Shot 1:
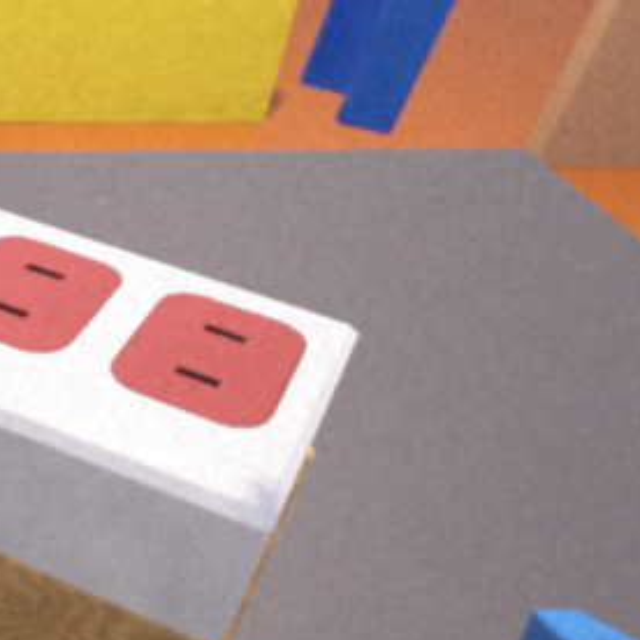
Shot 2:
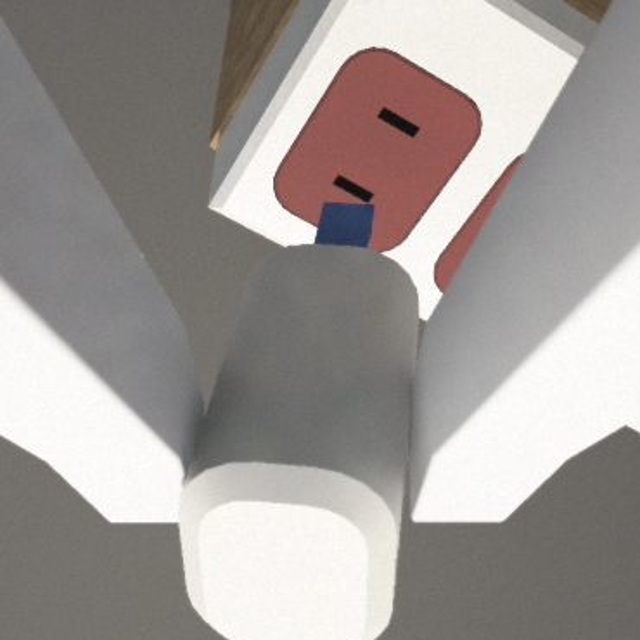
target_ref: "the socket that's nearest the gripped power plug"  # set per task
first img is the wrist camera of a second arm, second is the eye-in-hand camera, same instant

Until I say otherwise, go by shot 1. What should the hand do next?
Tilt the gripped power plug's rear end 6° left and 6° towards the camera, pivoting on its tip. Roll it 31° clockwise, as seen from its rear end. Move the gripped power plug 6.4 mm left and 1.0 mm away from the camera. Then slide it straight in.
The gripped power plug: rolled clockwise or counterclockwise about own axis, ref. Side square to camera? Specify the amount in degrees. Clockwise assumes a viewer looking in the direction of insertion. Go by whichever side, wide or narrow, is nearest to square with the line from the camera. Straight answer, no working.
27° counterclockwise
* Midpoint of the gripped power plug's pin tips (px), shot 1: (341, 108)
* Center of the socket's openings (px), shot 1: (211, 354)
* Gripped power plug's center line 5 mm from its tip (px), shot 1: (363, 60)
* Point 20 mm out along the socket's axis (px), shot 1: (249, 224)
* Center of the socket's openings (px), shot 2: (375, 156)
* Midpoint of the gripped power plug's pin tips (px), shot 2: (348, 251)
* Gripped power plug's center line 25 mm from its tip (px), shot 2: (324, 373)
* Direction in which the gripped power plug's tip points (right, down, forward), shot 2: [0.15, -0.65, 0.75]
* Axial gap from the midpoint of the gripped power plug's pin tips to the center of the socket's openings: 35.9 mm
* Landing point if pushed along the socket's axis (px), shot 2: (340, 135)
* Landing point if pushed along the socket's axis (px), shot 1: (253, 369)
